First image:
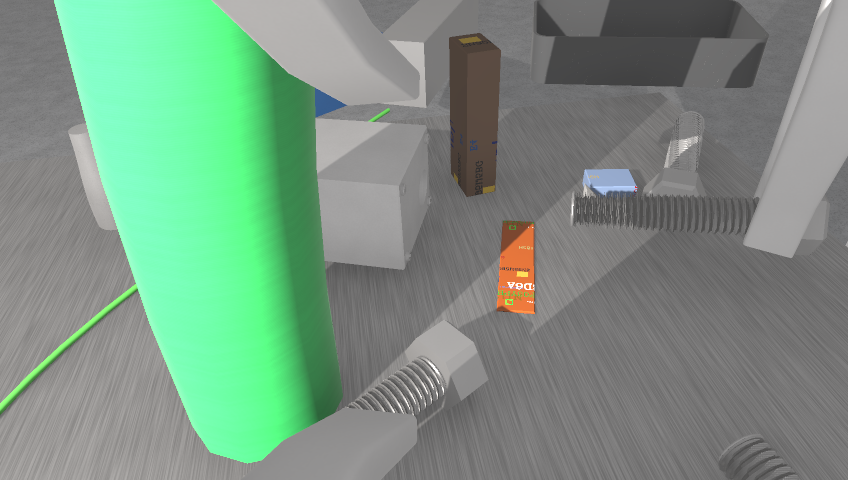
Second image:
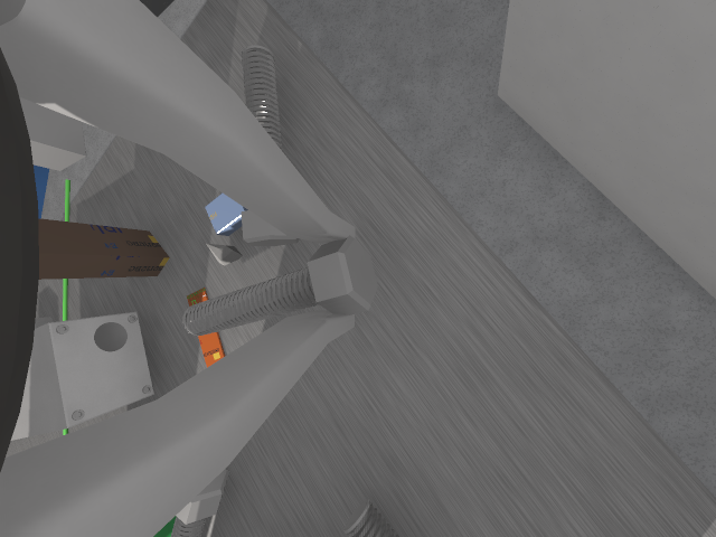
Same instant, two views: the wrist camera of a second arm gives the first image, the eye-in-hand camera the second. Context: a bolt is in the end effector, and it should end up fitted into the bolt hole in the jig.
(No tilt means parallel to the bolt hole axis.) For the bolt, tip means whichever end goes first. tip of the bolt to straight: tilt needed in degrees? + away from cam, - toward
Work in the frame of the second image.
-4.9°
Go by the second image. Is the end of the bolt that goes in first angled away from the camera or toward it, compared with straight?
away
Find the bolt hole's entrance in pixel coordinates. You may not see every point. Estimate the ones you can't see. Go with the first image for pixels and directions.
(423, 187)
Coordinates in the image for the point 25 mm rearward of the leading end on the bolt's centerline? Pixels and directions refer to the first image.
(620, 210)
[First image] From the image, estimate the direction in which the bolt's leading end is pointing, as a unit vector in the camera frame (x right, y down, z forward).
[-0.96, -0.06, 0.27]
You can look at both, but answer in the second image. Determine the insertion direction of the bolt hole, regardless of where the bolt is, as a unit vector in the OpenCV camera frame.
[-0.89, 0.30, 0.34]
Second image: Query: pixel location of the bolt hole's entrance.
(111, 336)
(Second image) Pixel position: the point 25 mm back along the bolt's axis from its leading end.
(225, 312)
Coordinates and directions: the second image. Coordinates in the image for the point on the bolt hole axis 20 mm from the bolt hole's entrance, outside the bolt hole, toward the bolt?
(129, 330)
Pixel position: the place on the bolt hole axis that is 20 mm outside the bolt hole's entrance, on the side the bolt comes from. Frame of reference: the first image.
(457, 190)
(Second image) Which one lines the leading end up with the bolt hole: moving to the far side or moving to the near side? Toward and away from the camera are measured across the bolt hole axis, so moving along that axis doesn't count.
Far side
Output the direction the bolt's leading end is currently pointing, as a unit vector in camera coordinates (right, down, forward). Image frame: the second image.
[-0.87, 0.26, 0.42]
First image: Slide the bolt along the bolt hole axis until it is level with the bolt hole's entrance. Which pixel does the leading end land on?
(419, 195)
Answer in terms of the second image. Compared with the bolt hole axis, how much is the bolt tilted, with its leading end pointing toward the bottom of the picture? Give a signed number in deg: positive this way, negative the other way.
-1.4
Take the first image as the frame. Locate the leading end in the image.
(571, 208)
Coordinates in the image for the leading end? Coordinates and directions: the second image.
(197, 320)
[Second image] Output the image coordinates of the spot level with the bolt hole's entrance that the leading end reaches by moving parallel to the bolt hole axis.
(113, 349)
